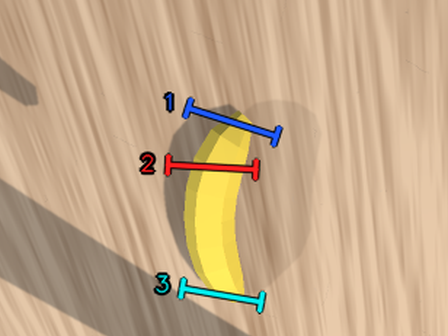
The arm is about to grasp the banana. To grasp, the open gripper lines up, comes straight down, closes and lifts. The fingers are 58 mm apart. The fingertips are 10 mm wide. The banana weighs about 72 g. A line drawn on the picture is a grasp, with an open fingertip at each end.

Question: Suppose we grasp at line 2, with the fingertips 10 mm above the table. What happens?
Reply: It's held firmly, and lifts cleanly.
